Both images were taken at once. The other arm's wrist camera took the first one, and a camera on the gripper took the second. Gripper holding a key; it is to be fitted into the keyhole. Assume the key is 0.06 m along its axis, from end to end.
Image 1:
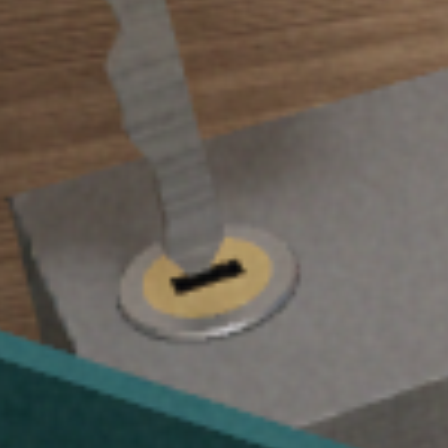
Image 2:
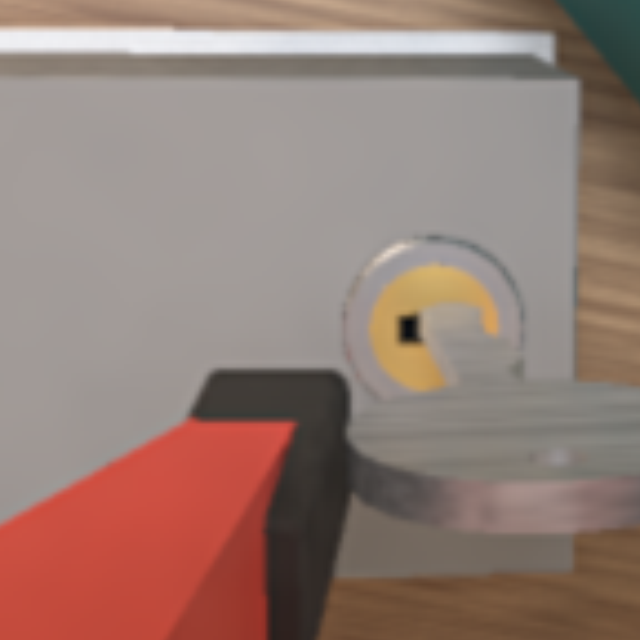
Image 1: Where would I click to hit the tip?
[195, 266]
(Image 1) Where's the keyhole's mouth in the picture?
[207, 277]
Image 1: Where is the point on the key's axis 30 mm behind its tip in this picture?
[125, 2]
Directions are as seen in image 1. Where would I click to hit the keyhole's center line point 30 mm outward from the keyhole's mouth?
[157, 13]
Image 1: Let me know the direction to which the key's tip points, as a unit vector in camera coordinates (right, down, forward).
[0.07, 0.83, 0.55]
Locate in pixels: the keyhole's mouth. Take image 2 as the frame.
[434, 328]
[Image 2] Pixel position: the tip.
[450, 314]
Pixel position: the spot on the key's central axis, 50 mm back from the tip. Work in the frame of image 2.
[546, 462]
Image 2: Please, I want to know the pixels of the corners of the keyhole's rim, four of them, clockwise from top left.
[398, 314], [470, 313], [470, 343], [398, 344]
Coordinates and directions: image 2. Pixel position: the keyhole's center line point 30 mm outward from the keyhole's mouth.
[460, 405]
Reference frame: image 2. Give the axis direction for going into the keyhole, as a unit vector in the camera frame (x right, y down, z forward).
[-0.12, -0.12, 0.98]
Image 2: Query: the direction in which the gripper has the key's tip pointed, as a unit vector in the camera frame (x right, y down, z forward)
[-0.18, -0.13, 0.98]
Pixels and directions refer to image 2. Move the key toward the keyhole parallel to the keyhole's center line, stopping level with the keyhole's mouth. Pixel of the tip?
[447, 308]
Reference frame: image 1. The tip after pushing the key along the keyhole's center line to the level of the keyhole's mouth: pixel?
[200, 292]
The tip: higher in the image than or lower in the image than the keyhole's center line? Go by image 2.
Higher
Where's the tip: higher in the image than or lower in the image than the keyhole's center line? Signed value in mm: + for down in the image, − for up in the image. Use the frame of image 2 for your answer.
-2.0
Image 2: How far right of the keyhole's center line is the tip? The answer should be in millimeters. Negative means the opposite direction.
1.3
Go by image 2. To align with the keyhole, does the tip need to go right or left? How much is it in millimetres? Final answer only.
Left, 1.3 mm
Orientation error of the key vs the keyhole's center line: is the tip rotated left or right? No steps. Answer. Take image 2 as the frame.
Left
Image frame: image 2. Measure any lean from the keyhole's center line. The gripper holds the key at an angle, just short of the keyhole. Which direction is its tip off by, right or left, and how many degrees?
Left, 3 degrees
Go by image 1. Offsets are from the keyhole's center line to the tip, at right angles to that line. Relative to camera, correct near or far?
Far
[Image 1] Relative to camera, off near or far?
Near
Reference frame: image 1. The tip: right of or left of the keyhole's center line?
Left
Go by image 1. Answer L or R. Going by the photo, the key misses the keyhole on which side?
L
